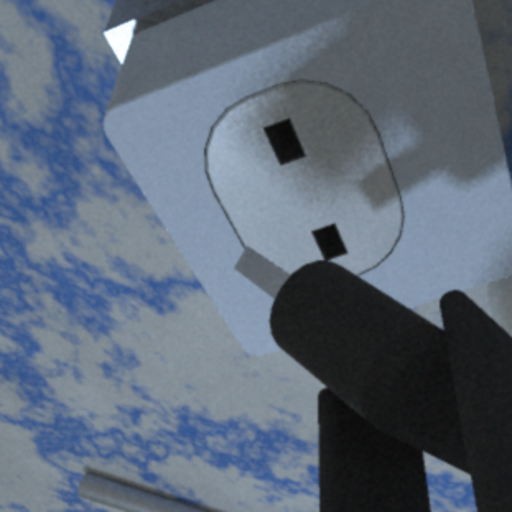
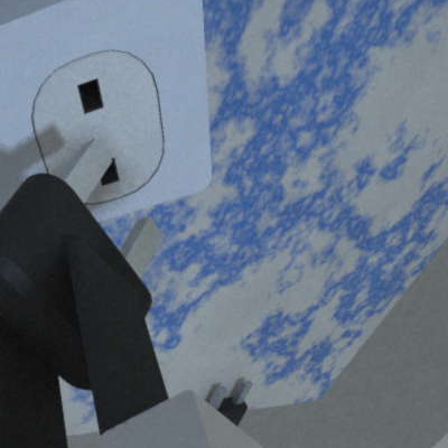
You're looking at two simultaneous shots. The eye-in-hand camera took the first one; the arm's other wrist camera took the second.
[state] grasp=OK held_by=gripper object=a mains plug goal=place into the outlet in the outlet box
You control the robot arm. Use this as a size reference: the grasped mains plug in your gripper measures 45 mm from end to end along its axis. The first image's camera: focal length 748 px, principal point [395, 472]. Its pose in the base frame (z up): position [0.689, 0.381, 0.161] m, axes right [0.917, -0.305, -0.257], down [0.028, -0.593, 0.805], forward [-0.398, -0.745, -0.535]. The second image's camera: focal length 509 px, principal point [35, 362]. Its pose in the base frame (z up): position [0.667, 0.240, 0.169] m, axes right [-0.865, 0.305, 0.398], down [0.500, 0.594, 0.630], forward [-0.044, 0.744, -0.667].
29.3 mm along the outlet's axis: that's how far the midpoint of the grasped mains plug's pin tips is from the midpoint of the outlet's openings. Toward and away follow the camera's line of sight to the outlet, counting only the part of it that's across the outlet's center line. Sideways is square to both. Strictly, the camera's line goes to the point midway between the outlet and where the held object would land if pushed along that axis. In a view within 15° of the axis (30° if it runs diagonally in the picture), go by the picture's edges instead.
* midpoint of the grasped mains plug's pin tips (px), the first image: [302, 296]
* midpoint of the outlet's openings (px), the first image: [308, 195]
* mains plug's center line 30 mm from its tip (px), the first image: [409, 373]
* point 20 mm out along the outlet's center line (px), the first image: [311, 255]
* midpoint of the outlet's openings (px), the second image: [99, 136]
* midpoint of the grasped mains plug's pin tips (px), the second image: [125, 190]
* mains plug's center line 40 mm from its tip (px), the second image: [47, 316]
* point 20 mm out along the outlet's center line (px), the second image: [110, 176]
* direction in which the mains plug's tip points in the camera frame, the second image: [0.46, -0.76, 0.45]
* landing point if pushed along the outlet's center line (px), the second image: [107, 130]
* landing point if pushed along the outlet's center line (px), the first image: [299, 204]
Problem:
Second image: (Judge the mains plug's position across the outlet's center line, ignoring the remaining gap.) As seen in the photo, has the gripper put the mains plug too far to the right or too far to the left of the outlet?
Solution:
It has put it too far to the right.
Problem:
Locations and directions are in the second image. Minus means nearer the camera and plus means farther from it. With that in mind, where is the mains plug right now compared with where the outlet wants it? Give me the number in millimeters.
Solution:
-0.9 mm
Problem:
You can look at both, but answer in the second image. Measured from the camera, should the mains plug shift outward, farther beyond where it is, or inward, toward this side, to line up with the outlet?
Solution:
Outward
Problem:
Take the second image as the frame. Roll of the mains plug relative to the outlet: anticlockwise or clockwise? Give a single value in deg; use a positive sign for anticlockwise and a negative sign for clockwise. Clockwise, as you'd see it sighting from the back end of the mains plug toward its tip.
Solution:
25
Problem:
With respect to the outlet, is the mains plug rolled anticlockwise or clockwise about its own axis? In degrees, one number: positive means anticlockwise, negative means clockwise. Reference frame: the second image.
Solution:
25
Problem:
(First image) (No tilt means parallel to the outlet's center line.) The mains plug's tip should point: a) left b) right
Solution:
b
